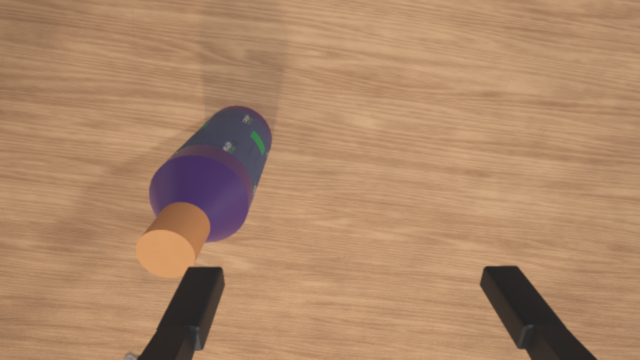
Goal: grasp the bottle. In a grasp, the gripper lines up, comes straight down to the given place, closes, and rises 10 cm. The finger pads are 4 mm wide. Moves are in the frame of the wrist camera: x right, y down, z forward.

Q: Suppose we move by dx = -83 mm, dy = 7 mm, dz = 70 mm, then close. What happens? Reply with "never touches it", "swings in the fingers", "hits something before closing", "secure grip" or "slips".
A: never touches it
